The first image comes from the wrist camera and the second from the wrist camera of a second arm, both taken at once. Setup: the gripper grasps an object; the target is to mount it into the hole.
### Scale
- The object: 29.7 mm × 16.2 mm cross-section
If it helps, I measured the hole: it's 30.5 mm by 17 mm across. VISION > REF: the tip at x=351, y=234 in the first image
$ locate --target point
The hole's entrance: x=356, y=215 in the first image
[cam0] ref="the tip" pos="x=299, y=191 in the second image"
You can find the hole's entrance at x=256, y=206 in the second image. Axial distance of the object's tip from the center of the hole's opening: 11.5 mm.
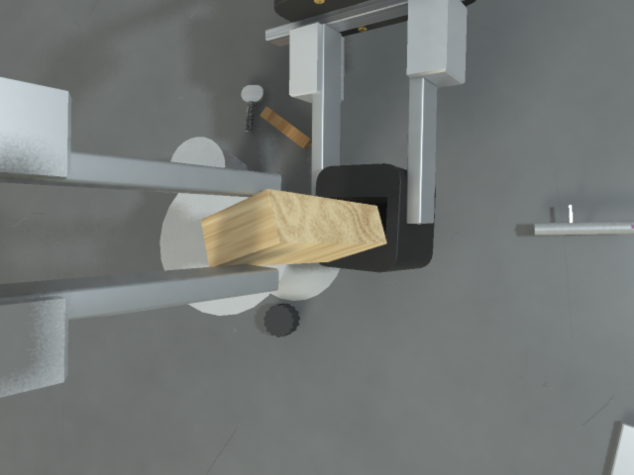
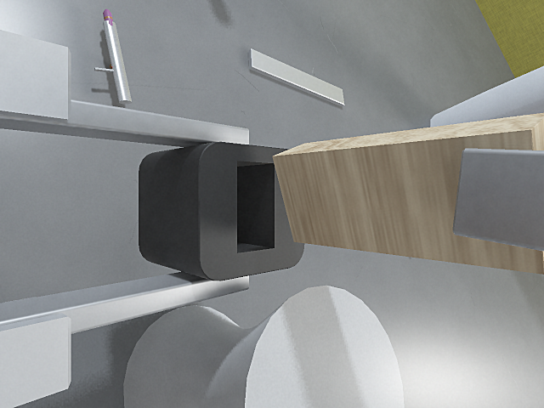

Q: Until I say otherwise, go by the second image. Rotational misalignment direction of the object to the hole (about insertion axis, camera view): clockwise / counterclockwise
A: counterclockwise
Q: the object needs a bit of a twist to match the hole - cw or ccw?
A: cw
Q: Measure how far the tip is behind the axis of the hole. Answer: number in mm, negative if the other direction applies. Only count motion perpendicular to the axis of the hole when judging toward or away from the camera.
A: +9
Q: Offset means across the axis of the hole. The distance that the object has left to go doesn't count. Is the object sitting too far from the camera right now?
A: Yes
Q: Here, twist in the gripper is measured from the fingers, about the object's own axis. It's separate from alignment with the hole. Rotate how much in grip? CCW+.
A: -19°
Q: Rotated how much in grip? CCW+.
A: +19°
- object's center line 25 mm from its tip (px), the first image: x=319, y=233
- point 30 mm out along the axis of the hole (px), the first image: x=319, y=211
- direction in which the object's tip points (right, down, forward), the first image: [0.58, 0.04, 0.81]
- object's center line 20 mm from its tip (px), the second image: x=348, y=191
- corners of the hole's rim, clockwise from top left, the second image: x=237, y=160, x=274, y=163, x=274, y=248, x=237, y=253
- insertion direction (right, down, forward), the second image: [-0.67, 0.00, 0.74]
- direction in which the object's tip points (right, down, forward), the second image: [-0.67, 0.00, 0.74]
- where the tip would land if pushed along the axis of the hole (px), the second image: x=275, y=191
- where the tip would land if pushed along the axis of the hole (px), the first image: x=364, y=235
